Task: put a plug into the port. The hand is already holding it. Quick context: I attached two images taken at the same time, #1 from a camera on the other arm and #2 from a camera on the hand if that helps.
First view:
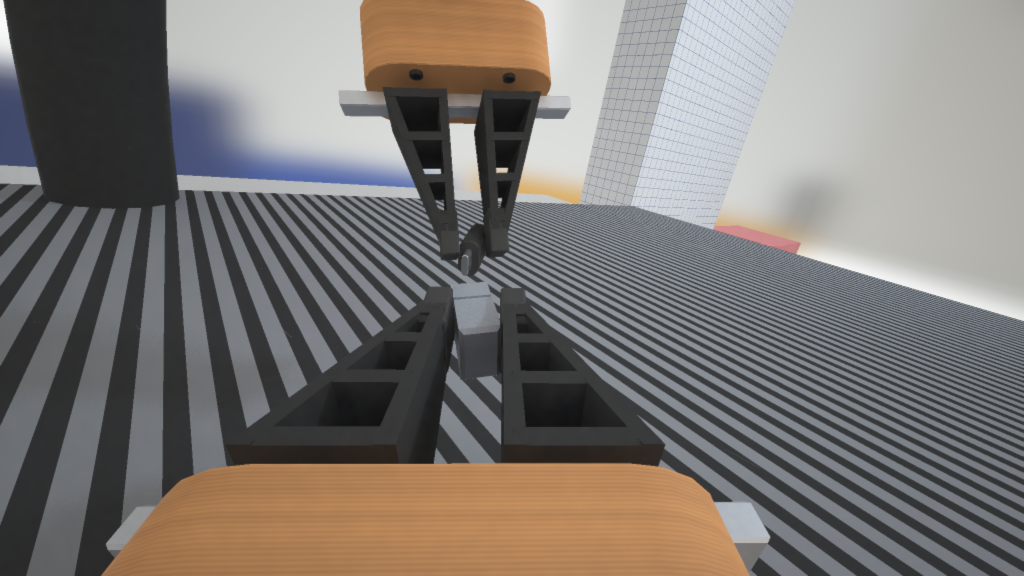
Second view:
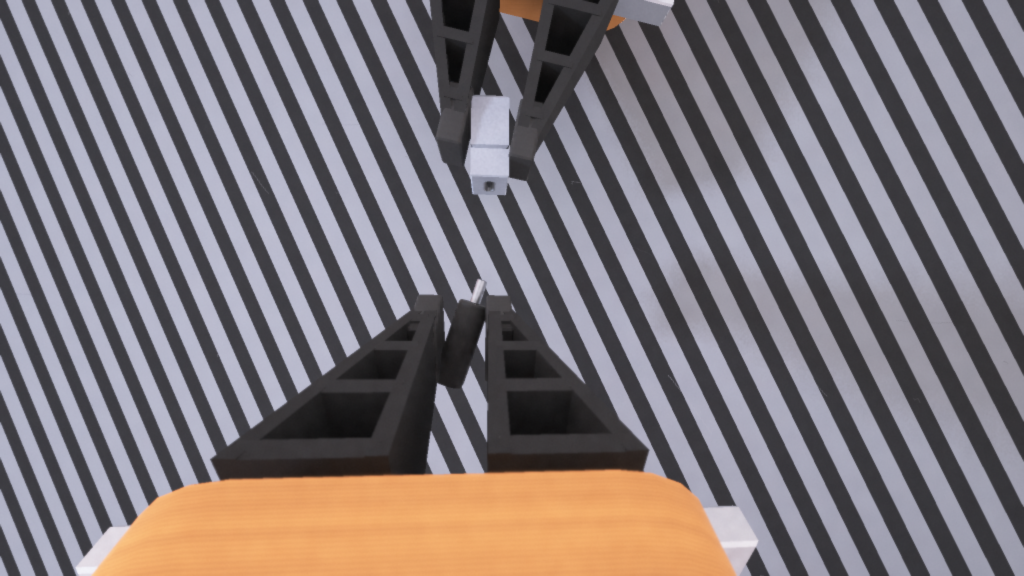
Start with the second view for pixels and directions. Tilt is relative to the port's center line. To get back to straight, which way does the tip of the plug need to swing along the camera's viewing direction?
Away from the camera
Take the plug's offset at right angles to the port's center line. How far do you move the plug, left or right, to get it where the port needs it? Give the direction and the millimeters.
2 mm right
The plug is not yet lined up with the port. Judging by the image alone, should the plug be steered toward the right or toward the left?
Toward the right
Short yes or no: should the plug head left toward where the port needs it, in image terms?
No
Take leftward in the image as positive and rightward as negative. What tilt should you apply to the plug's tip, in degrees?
18°
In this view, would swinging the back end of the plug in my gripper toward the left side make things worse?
Yes
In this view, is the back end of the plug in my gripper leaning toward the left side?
Yes
